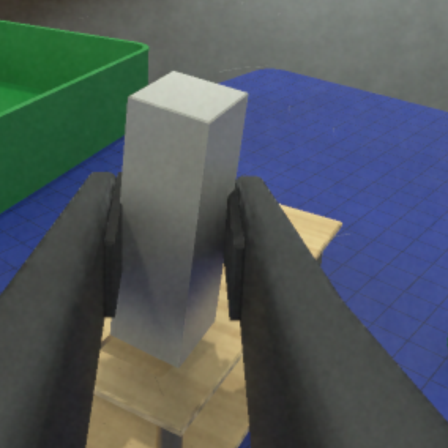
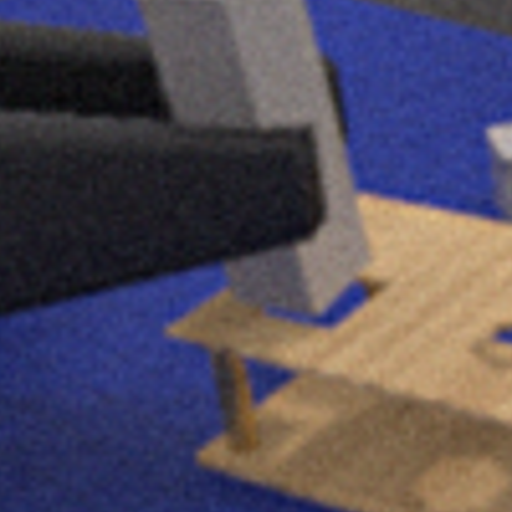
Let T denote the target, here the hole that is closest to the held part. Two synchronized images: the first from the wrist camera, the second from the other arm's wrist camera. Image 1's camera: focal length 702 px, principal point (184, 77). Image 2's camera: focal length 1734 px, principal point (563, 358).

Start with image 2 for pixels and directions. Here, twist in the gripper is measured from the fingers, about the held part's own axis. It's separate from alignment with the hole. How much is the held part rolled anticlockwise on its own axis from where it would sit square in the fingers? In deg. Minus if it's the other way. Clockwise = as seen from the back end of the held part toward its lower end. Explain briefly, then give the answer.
Across its lower end, its midline runs from (265, 275) to (346, 289)
Square in the fingers, that would run from (255, 289) to (354, 275)
So it's rolled about 28° clockwise
Answer: -28
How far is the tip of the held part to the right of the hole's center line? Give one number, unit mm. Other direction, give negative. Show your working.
Lower end at (305, 282), hole at (322, 296)
Gap along the axis ≈ 4.0 mm
Pushed straight in, it lands at (309, 306)
Its miss has a component of 14.4 px to the left
Scale that way ≈ 6.66 px/mm
Offset = 14.4 / 6.66 = 2.2 mm
Answer: -2.2
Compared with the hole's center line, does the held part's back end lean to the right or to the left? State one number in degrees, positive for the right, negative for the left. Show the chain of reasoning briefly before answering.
Lower end at (305, 282)
30 mm back along its center line: (252, 104)
If it were straight, that would be at (271, 96)
The difference has a component of 20.4 px to the left
At about 7.21 px/mm, that's 20.4 / 7.21 = 2.8 mm
Its back end leans asin(2.8 / 30) = 5° that way, so its lower end points to the right
Answer: -5
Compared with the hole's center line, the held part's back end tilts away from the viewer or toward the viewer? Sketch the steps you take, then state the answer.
Lower end at (305, 282)
30 mm back along its center line: (252, 104)
If it were straight, that would be at (271, 96)
The difference has a component of 4.1 px toward the viewer
At about 2.65 px/mm, that's 4.1 / 2.65 = 1.5 mm
Its back end leans asin(1.5 / 30) = 3° that way, so its lower end points away from the viewer
Answer: toward
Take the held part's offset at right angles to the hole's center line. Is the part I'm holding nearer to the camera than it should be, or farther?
It's nearer than it should be.
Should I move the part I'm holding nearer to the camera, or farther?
I should move it farther.
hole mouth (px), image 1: (149, 340)
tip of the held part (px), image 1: (163, 328)
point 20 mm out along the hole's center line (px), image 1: (151, 252)
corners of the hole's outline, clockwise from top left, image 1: (95, 347), (139, 307), (202, 332), (161, 378)
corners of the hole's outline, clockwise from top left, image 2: (250, 310), (313, 264), (393, 283), (331, 330)
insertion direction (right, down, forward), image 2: [0.08, 0.85, 0.52]
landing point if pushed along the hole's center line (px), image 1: (163, 345)
